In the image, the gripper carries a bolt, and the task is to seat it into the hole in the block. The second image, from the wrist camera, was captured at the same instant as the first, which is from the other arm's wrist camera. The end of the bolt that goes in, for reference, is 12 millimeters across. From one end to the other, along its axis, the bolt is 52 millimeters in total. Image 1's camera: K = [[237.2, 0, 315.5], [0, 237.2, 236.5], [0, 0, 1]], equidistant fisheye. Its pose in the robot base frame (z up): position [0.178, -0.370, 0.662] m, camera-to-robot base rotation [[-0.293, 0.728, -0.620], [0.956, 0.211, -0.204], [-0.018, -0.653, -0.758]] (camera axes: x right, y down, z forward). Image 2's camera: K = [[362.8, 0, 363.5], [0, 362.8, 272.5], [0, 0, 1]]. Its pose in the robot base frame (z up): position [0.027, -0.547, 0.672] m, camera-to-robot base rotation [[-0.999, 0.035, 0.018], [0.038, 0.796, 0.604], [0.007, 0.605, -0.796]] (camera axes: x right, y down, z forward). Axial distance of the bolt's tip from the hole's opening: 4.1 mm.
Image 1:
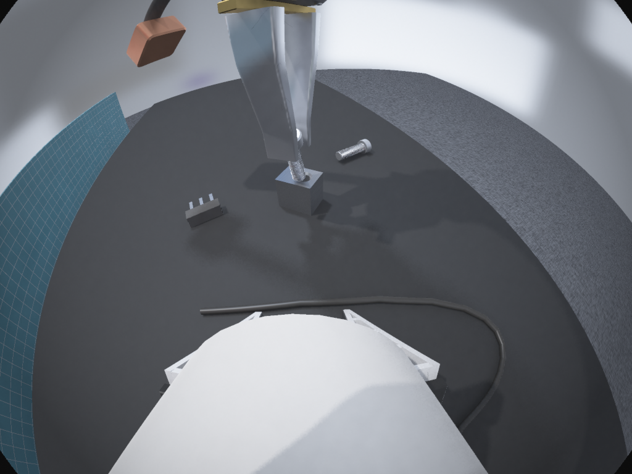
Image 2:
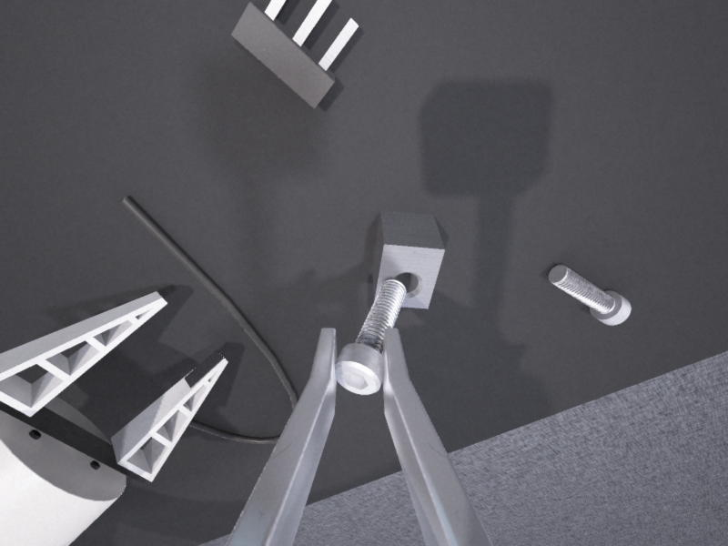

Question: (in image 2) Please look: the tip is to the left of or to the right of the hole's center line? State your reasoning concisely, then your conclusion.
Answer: Tip at [394, 288], hole at [405, 285]
Gap along the axis ≈ 4.1 mm
Pushed straight in, it lands at [393, 283]
Its miss has a component of 11.8 px left
Scale that way ≈ 2.1 px/mm
Offset = 11.8 / 2.1 = 5.6 mm
So: left

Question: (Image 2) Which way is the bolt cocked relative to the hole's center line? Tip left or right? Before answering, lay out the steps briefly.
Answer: Tip at [394, 288]
50 mm back along its center line: [357, 375]
If it were straight, that would be at [404, 378]
The difference has a component of 47.0 px left
At about 2.74 px/mm, that's 47.0 / 2.74 = 17.2 mm
Its back end leans asin(17.2 / 50) = 20° that way, so its tip points right
So: right

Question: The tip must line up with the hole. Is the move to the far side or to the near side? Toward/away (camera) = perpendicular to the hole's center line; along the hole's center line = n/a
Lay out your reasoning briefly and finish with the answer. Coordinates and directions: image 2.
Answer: Image 2: tip at [394, 288], hole at [405, 285]
Image 1: tip at [299, 176], hole at [303, 176]
Let g be the gap along the axis, d the offset away from image 2's camera, and s the offset to the right in image 2
s ≈ -5.6 mm
In image 2 it looks 0.6 mm out along the axis: 0.64 g + 0.77 d + 0.02 s = 0.6
In image 1 it looks 0.6 mm out along the axis: 0.82 g - 0.14 d + 0.55 s = 0.6
Solving: g = 4.1 mm, d = -2.5 mm
So: far side

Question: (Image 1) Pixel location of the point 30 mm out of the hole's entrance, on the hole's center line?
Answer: [301, 148]

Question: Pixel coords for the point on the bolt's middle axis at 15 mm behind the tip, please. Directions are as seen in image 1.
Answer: [296, 166]

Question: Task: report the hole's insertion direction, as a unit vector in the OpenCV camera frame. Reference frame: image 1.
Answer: [0.02, 0.65, 0.76]

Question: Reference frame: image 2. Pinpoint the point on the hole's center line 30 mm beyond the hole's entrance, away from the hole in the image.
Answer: [413, 331]

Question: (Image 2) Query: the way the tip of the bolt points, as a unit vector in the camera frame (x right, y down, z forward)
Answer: [0.33, -0.61, 0.72]

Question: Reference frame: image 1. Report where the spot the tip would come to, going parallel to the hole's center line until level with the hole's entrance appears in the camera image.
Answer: [299, 180]

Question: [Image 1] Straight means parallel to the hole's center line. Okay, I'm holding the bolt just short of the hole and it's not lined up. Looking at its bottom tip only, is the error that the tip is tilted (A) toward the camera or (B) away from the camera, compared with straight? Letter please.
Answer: B

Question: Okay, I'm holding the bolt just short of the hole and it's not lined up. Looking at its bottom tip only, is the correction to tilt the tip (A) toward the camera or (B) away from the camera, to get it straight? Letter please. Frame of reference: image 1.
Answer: A

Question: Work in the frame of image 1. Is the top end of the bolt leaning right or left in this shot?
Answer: Left.
